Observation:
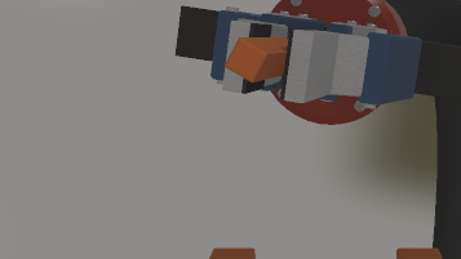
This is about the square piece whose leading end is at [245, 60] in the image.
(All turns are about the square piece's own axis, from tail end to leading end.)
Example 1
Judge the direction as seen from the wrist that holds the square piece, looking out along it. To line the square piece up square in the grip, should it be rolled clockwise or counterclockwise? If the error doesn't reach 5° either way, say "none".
clockwise
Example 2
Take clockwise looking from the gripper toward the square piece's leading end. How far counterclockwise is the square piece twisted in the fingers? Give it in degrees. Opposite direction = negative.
21.3
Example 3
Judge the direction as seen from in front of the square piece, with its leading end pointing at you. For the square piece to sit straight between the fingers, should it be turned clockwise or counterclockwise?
counterclockwise
